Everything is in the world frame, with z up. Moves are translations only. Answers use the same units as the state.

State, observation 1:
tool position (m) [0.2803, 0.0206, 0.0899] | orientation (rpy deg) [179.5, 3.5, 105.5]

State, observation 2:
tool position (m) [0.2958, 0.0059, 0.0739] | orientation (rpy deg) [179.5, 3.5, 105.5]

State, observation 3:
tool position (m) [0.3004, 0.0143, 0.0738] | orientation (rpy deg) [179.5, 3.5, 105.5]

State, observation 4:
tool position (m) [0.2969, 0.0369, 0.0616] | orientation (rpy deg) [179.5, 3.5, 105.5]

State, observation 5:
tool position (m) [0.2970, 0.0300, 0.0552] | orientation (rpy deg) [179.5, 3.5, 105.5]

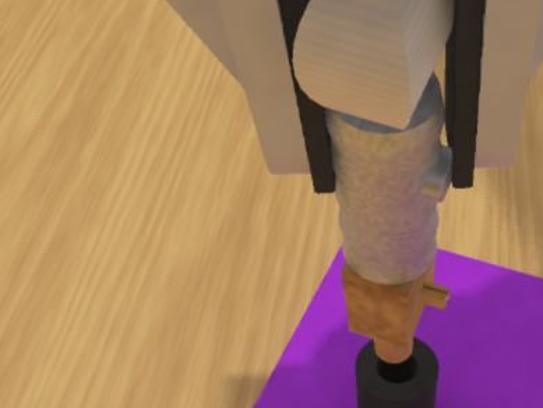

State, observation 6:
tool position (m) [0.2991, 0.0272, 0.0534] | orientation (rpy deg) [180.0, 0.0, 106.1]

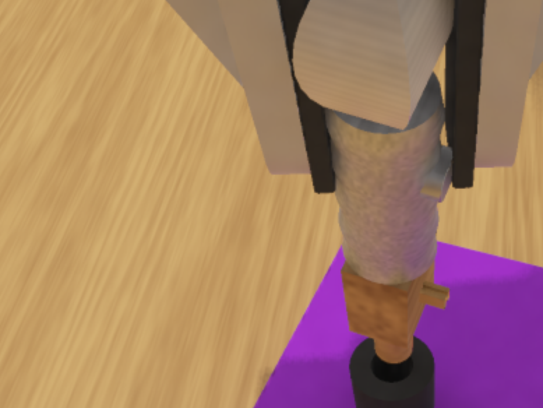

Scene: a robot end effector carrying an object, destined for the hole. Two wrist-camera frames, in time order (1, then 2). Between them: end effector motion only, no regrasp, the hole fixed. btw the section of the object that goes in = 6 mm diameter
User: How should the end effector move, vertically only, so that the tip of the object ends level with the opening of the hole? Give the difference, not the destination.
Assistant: [0.0000, 0.0000, -0.0024]
